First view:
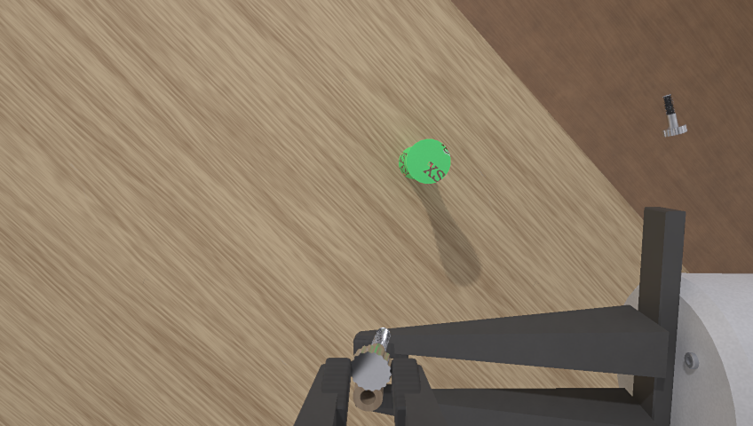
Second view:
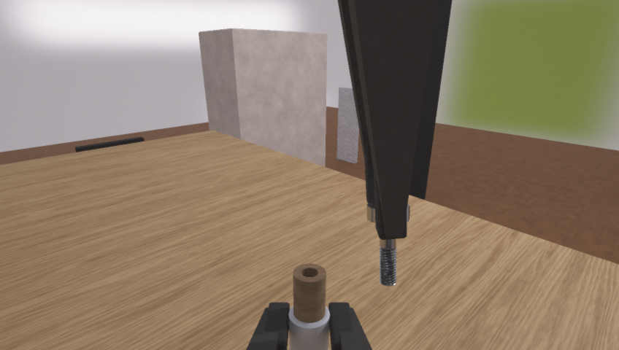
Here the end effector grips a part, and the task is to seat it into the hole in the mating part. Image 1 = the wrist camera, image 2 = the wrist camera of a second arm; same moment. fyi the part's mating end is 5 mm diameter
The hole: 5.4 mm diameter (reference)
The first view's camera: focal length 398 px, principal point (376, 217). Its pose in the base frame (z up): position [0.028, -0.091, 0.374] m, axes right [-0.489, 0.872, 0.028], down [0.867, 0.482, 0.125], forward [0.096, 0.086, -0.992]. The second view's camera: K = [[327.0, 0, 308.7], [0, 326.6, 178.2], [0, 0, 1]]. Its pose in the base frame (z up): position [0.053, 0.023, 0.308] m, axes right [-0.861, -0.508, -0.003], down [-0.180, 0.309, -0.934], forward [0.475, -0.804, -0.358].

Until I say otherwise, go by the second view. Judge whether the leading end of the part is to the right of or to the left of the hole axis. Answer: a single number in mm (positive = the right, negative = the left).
23.9
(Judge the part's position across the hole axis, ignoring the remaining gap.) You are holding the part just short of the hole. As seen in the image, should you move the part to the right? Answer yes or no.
No
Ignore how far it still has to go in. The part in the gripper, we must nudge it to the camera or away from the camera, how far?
Away from the camera, 2.7 mm.
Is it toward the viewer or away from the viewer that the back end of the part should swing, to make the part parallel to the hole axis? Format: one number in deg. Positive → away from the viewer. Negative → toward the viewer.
-7
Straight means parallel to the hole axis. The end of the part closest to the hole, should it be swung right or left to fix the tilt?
It should be swung left.
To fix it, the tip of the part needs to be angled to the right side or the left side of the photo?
It needs to be angled to the left side.
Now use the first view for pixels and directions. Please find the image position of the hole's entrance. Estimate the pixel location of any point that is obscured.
(367, 397)
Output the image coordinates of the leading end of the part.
(383, 333)
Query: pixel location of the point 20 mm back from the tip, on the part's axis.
(372, 364)
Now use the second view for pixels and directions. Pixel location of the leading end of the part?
(387, 282)
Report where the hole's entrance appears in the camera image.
(309, 272)
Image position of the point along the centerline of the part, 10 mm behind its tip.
(387, 250)
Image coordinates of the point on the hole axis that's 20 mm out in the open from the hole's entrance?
(310, 213)
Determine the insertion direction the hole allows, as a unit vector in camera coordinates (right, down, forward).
[-0.01, 0.96, 0.28]
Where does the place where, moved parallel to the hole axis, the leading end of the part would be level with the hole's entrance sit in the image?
(387, 283)
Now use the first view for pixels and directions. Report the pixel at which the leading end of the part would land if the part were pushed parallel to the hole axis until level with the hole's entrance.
(383, 333)
